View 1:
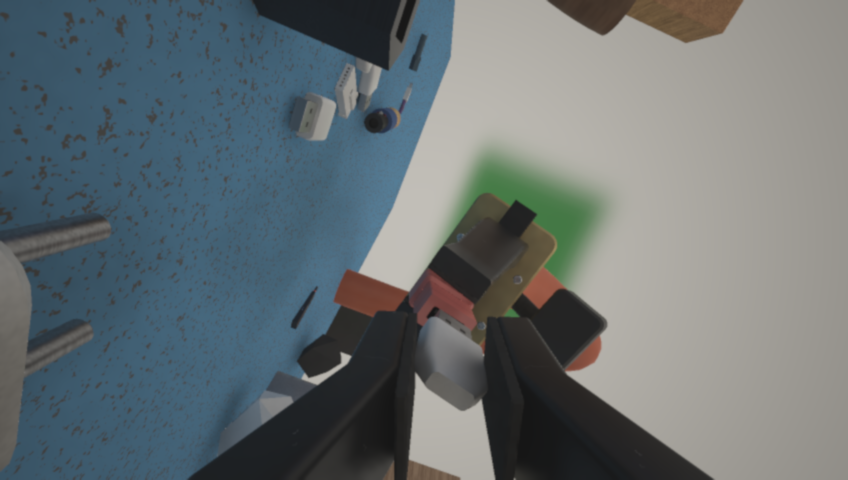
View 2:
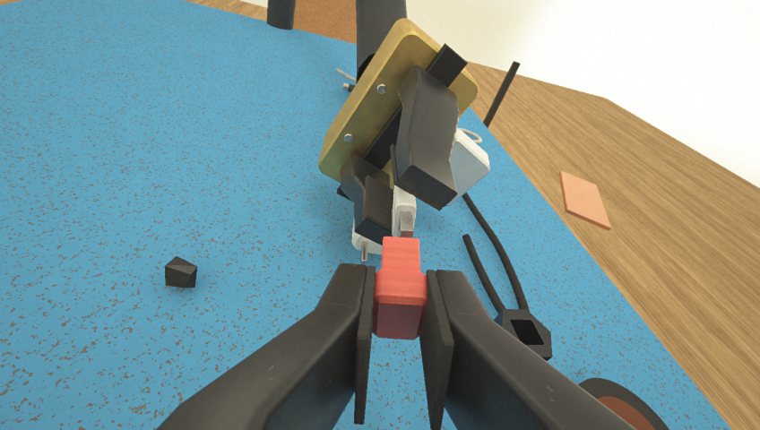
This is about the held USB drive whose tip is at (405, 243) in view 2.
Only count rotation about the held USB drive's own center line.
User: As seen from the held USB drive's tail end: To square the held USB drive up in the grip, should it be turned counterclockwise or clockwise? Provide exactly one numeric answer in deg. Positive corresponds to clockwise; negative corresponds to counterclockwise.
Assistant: -32
